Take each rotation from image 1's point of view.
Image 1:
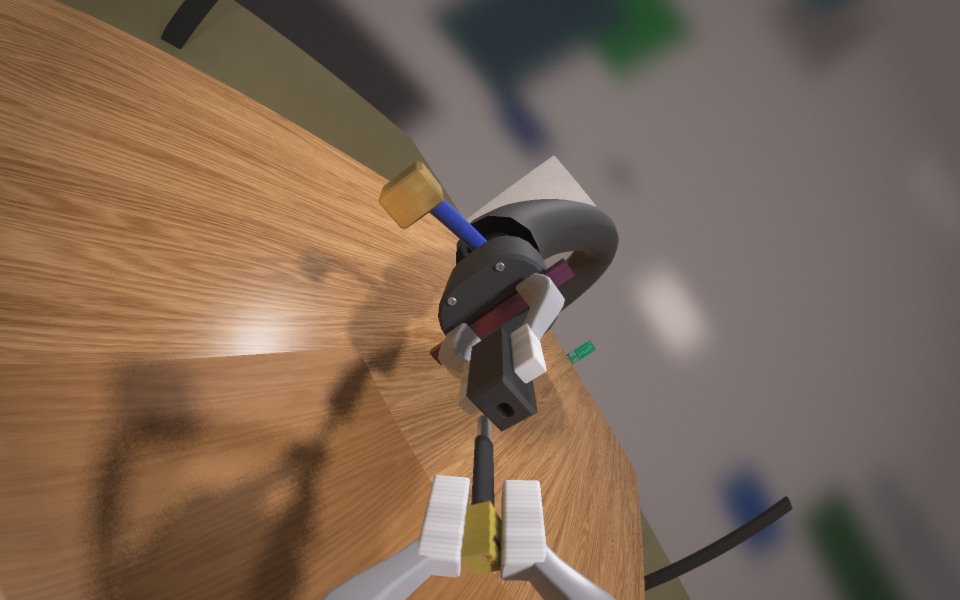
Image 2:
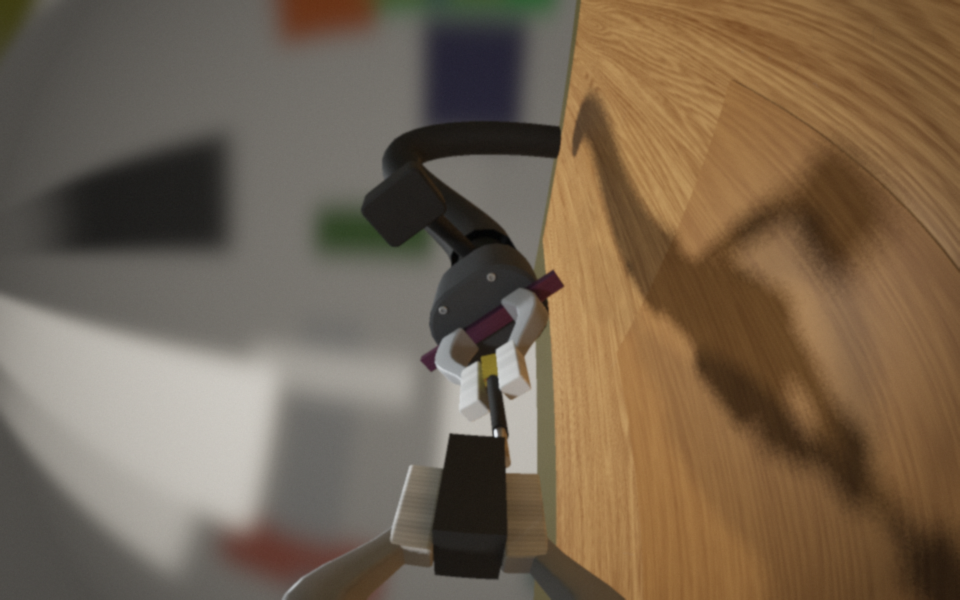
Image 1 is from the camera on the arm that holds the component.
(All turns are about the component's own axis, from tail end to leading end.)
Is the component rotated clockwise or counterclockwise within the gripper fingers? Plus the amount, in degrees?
23 degrees counterclockwise

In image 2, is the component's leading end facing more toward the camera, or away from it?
toward
